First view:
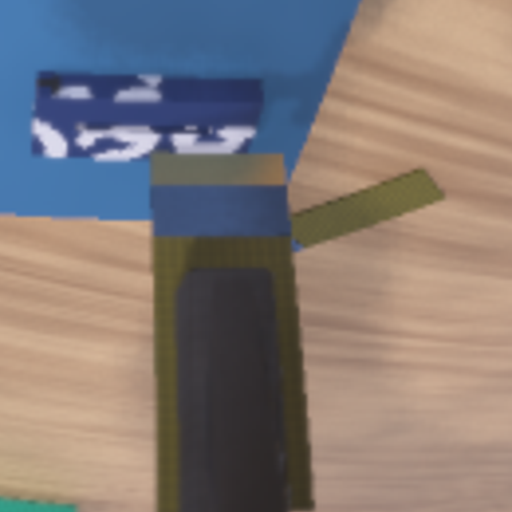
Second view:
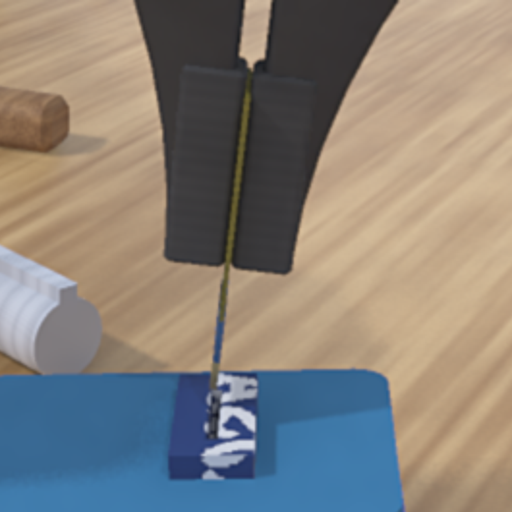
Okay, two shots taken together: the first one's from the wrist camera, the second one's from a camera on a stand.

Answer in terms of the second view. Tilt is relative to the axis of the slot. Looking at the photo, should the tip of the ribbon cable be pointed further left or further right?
It should be pointed further right.
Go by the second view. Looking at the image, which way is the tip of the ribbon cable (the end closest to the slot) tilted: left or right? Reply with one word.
left
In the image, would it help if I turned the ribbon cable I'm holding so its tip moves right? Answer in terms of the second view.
Yes
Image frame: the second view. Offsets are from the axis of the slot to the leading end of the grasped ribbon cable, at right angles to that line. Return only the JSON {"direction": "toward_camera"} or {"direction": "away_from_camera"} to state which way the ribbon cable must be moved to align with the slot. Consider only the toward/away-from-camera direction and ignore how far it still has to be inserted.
{"direction": "toward_camera"}
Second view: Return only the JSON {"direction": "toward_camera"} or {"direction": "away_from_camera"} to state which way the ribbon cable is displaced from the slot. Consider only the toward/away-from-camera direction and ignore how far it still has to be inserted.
{"direction": "away_from_camera"}
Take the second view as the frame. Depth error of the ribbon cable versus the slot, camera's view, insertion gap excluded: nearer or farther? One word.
farther
